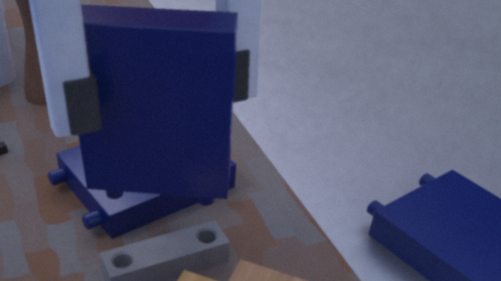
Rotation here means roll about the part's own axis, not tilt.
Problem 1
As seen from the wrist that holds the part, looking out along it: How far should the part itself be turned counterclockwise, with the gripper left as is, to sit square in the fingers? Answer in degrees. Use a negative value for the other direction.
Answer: 30
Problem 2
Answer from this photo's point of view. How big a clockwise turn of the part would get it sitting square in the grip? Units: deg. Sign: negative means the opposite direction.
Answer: -30
